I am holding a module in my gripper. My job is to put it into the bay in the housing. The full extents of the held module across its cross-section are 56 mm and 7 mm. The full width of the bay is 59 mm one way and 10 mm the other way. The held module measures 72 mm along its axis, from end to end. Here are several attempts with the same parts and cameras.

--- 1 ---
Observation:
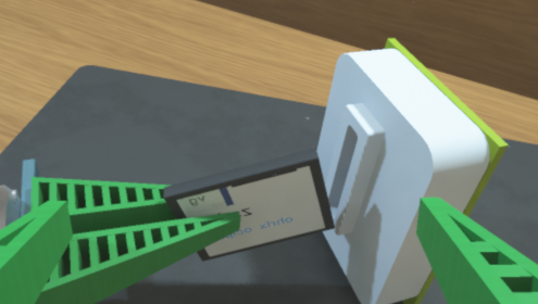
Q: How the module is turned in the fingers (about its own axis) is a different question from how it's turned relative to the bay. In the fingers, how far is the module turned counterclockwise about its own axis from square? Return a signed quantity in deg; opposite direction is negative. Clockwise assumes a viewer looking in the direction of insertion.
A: 2
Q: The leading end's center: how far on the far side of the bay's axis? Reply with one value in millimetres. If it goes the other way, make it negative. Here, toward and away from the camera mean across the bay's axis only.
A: -4.5
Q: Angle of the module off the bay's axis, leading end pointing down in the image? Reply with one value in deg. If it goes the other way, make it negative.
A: -3
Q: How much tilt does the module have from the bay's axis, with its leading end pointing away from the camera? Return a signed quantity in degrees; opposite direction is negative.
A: -22
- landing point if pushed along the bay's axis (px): (347, 186)

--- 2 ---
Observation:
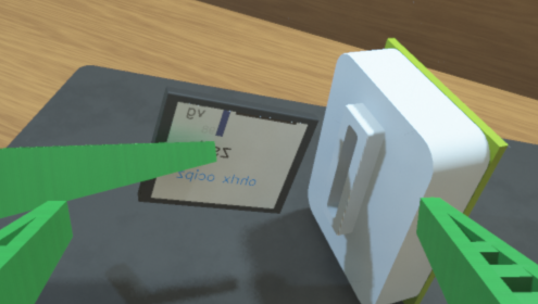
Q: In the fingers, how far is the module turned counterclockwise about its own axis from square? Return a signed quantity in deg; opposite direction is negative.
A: -30
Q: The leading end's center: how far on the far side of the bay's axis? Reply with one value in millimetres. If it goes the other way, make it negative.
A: 2.6
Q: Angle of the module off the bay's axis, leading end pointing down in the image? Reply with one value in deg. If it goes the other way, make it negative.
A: 15
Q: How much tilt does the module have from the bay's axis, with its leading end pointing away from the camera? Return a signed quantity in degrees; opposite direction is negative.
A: 8
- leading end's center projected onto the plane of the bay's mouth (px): (335, 158)

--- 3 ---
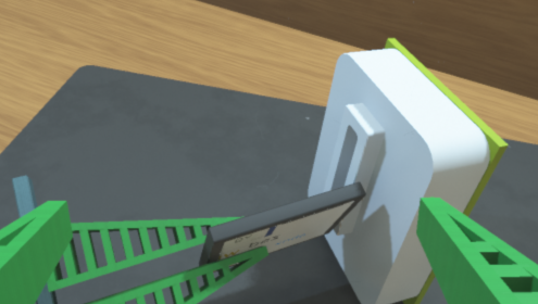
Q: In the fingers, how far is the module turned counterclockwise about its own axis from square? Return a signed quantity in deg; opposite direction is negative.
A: 16
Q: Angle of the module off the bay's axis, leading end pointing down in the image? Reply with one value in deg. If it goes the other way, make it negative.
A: -5
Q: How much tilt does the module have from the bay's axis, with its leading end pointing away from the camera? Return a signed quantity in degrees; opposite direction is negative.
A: 1
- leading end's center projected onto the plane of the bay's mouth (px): (346, 208)

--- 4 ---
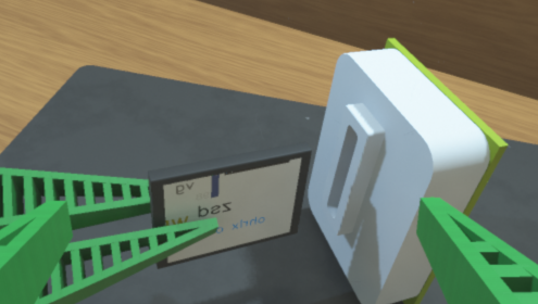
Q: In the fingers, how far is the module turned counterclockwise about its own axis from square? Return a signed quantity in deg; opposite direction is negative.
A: 25
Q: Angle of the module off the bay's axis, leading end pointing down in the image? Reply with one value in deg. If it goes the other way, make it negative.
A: -1
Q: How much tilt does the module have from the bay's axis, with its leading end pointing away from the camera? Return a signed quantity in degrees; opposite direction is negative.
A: 1
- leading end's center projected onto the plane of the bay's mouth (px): (342, 182)

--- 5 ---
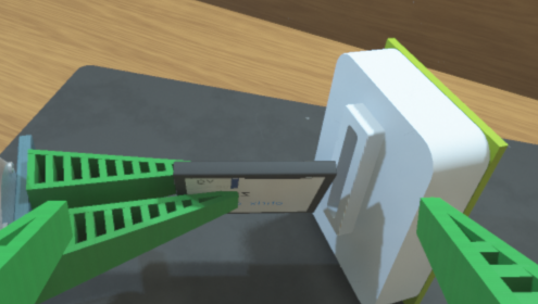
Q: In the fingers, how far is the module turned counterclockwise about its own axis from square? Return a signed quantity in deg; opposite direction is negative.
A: -22
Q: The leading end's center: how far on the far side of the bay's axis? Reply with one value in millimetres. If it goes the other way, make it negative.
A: 1.6
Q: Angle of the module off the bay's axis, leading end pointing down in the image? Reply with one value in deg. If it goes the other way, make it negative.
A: 10
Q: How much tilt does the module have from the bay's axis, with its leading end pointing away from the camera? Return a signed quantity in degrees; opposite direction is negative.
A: -11
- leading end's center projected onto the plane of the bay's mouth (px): (341, 185)

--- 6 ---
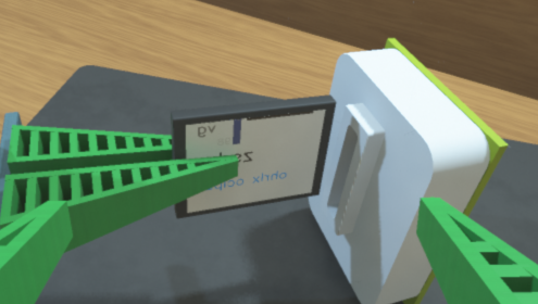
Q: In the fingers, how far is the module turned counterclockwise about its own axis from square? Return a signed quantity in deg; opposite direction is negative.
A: 0
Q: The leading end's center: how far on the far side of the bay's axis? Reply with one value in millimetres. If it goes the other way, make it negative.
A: -9.9
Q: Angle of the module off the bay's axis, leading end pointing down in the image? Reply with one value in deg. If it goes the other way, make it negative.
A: 2
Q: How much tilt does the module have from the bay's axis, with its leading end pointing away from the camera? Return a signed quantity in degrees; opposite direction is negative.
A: -1
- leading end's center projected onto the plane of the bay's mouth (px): (344, 144)

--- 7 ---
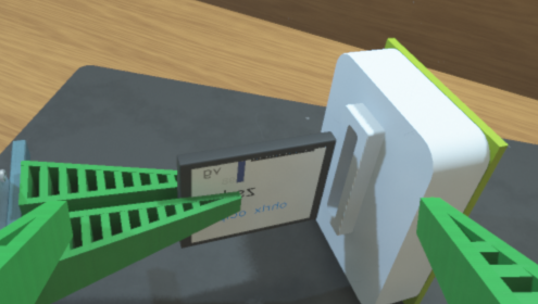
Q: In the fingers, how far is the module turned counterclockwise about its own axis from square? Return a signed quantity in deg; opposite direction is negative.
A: 0
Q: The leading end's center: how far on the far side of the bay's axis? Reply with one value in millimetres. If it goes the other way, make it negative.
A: 0.0
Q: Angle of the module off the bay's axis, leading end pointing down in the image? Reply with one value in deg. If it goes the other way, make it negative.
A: 0
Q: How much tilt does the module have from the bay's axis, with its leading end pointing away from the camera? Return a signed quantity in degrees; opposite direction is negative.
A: 0
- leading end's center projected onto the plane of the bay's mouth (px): (341, 174)
